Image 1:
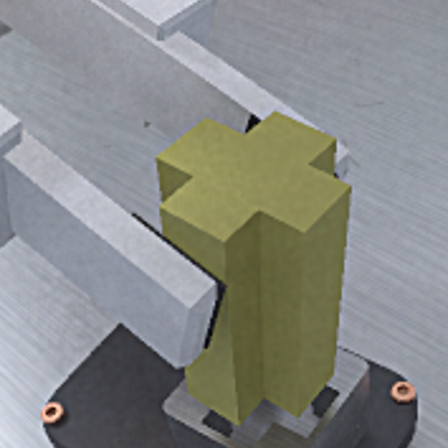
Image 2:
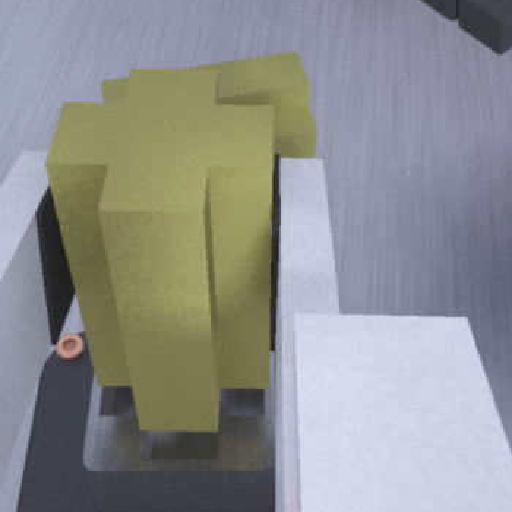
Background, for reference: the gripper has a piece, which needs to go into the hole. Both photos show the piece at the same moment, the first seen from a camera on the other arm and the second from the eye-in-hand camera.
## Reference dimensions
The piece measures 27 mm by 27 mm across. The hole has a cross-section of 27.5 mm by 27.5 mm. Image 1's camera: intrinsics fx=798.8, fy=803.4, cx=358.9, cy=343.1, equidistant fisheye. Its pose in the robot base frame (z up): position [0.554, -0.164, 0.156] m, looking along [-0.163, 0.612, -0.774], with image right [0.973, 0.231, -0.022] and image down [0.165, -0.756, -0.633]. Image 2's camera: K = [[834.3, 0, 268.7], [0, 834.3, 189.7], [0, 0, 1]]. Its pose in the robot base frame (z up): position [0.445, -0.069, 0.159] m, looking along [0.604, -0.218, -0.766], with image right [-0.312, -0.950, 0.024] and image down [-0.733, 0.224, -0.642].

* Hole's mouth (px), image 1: (265, 385)
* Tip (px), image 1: (257, 361)
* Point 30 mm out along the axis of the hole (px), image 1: (245, 280)
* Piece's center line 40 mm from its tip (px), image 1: (252, 205)
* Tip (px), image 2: (186, 356)
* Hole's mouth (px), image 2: (183, 381)
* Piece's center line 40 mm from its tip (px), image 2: (168, 175)
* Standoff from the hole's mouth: 9 mm
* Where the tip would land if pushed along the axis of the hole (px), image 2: (189, 381)
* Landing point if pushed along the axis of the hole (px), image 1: (263, 388)
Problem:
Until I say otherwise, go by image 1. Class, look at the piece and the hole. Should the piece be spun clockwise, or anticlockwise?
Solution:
anticlockwise
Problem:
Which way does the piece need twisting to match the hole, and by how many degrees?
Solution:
Counterclockwise, 2°
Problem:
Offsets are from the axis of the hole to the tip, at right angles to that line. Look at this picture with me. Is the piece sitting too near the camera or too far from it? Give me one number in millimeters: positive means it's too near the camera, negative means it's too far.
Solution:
+1 mm
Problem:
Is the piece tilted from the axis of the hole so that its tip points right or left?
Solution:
Left
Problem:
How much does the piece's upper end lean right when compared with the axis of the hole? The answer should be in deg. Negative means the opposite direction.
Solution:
5
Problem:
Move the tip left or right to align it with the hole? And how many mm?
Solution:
Right, 1 mm
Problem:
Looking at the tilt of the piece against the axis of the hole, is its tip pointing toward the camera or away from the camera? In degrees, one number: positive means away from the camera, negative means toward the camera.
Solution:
4
